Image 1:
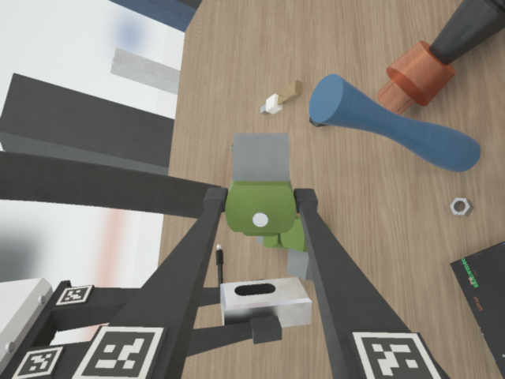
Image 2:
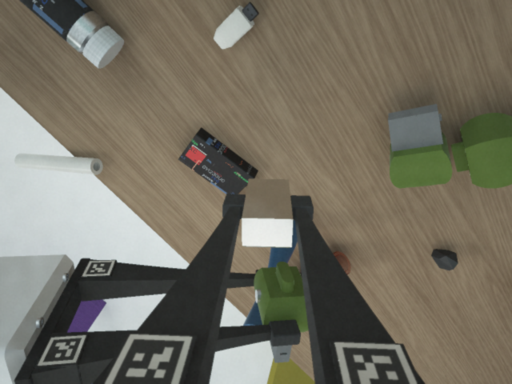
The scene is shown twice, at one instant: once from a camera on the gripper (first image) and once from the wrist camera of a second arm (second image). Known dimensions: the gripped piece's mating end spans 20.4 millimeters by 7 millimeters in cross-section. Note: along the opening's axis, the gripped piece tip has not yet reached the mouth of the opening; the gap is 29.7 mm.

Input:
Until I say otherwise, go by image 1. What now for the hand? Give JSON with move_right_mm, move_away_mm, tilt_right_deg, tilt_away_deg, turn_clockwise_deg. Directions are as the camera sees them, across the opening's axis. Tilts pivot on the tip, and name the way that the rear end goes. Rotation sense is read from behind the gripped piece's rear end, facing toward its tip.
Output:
{"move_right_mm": -2.2, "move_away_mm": -9.4, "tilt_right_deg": 1, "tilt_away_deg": 4, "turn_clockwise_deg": -12}
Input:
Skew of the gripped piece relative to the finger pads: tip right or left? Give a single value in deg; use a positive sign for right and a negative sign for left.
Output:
0
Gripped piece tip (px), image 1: [260, 233]
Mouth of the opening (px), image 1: [255, 289]
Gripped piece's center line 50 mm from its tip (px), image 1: [261, 144]
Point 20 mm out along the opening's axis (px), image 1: [255, 257]
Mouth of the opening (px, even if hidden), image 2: [270, 228]
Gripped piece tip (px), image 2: [285, 271]
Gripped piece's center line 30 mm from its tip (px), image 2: [280, 313]
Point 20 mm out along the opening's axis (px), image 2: [270, 260]
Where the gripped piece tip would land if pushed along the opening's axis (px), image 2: [287, 225]
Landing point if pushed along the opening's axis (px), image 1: [259, 279]
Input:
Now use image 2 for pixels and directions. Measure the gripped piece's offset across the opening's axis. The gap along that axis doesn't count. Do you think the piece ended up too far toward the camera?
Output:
No
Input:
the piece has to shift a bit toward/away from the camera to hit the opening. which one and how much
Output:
toward, 4 mm
